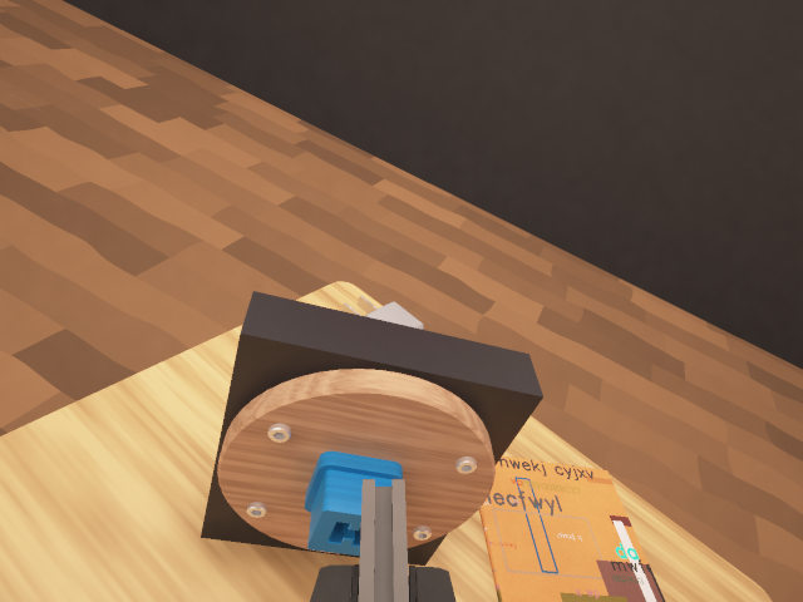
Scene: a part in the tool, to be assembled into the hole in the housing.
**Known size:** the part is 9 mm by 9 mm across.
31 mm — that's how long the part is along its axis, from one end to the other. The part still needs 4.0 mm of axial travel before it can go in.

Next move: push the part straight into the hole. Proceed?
Not yet. Twist the part 16.3° clockwise, as seen from its rear end. Shift the part 7.4 mm to the left and 25.9 mm away from the viewer. Then slide it straight in.
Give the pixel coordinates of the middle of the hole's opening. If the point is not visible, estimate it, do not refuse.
(351, 535)
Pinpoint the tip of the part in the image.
(383, 489)
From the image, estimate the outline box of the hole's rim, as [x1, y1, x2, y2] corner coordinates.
[328, 523, 374, 546]
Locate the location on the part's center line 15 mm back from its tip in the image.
(383, 557)
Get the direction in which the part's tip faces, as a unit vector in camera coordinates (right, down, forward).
[-0.03, -0.61, 0.79]
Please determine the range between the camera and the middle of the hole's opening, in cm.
14.9 cm
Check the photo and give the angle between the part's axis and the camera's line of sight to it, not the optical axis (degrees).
57.2°
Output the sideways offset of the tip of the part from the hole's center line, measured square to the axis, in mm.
26.9 mm
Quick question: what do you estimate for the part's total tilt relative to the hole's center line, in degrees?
0.7°
